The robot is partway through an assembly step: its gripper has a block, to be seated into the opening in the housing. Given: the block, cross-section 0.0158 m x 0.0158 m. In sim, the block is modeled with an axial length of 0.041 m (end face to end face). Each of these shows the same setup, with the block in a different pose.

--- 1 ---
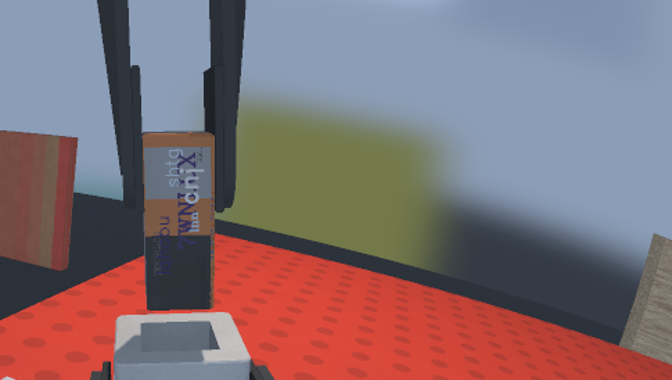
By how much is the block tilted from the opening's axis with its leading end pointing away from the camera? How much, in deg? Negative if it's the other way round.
0
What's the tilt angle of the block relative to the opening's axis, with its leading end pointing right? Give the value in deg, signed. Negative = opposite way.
0
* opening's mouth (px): (177, 335)

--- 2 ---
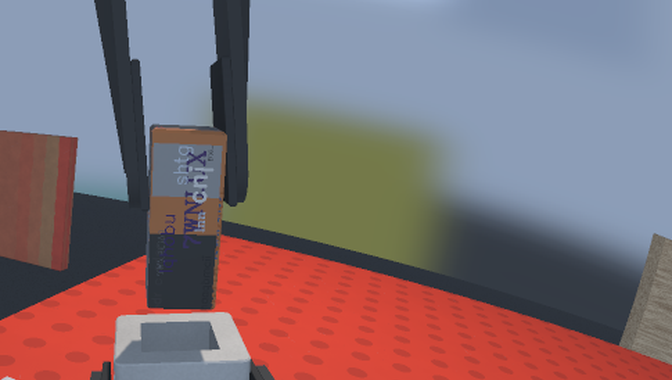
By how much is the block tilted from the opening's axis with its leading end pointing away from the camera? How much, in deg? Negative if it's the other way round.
3
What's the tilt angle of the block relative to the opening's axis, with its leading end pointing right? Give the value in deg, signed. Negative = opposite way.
-3
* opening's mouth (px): (177, 335)

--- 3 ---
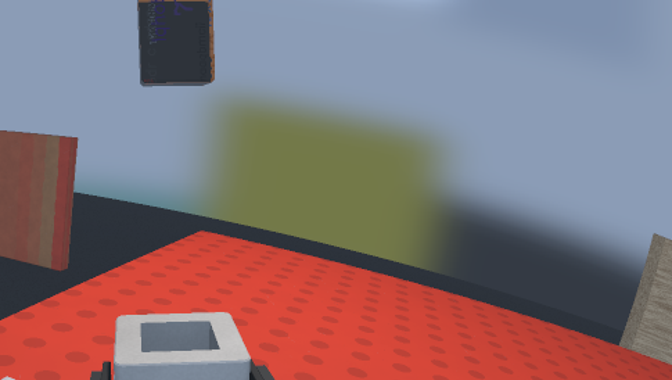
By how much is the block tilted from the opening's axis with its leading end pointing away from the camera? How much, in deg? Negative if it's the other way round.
0
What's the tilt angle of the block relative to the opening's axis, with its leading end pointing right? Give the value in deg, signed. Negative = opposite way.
0
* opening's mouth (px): (177, 335)

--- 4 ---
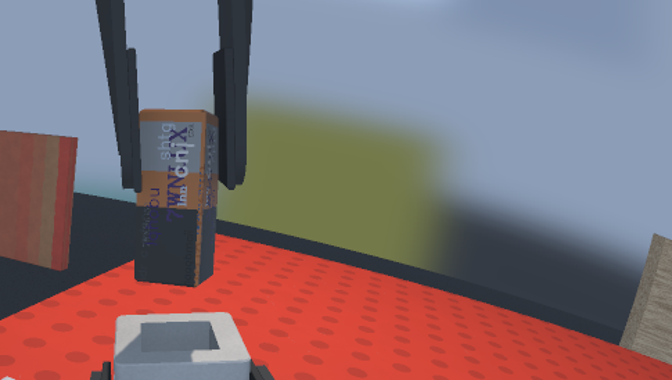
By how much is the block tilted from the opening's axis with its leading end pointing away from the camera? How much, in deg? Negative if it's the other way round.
-6
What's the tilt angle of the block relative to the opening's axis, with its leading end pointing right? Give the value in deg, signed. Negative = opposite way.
-3
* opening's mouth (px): (177, 335)
